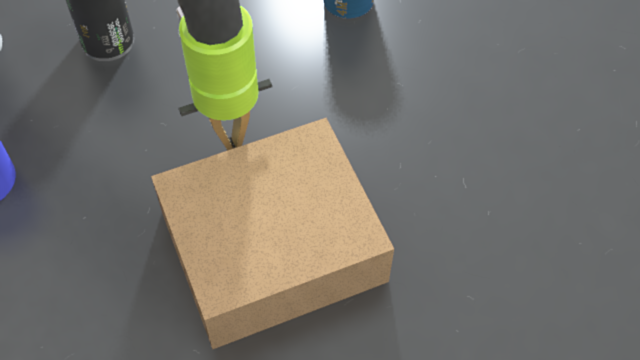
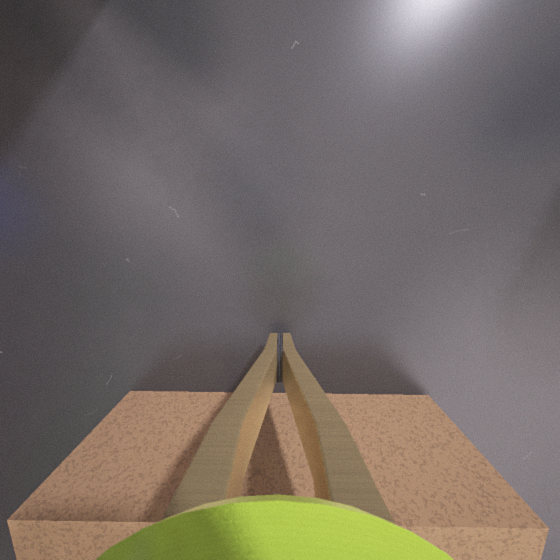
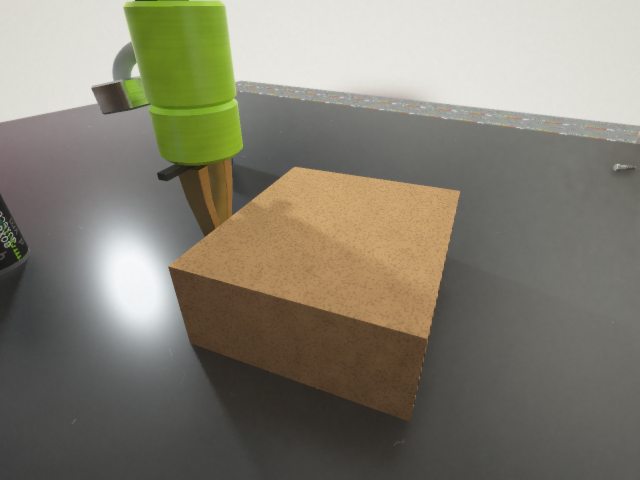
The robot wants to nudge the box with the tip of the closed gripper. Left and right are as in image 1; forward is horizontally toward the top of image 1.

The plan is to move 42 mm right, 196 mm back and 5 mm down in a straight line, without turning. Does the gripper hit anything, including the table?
Yes
